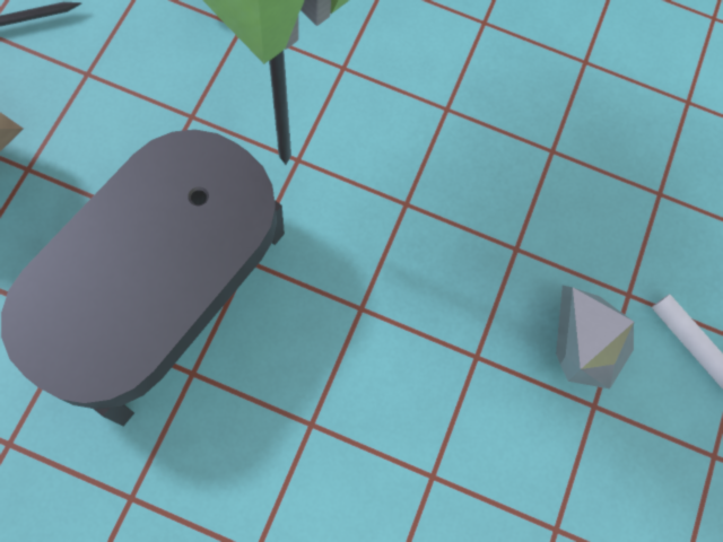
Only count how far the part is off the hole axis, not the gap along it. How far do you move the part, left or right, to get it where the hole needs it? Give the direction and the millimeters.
15.1 mm left

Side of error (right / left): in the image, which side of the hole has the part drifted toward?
Right

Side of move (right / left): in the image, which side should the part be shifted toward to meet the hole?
Left

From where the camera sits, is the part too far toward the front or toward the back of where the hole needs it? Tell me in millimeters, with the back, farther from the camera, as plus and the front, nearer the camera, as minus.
+2.9 mm

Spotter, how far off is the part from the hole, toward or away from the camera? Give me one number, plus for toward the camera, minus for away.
-2.9 mm

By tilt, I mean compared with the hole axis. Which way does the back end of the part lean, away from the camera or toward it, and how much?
Away from the camera, 3.2 degrees.

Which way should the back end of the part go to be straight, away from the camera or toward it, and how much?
Toward the camera, 3.2 degrees.
